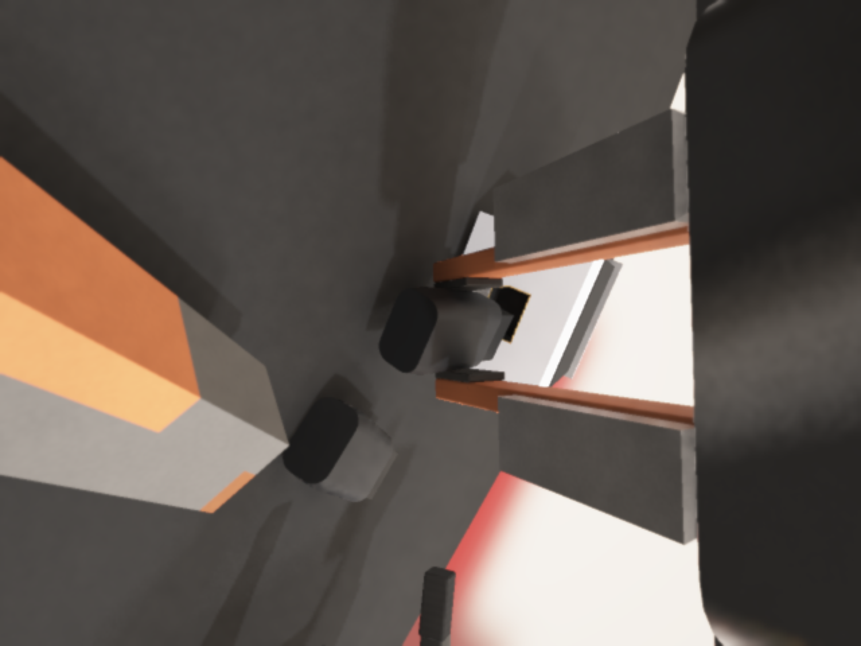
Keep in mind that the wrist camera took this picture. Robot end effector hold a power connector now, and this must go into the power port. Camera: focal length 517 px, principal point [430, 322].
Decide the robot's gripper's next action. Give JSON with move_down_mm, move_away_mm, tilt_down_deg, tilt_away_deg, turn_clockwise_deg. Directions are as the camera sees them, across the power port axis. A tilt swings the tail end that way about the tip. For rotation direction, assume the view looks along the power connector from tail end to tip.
{"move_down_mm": -4.9, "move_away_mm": -4.4, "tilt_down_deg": 4, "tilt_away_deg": -10, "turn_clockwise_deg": -4}
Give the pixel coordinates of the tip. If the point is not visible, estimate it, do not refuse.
[488, 329]
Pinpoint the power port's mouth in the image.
[502, 311]
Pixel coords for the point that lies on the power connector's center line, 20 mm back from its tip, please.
[456, 330]
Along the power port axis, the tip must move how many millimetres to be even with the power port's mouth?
Unclear when looking along the axis: roughly 0 to 13 mm. A side view would settle it.
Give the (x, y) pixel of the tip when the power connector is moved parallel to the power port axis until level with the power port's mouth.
[492, 328]
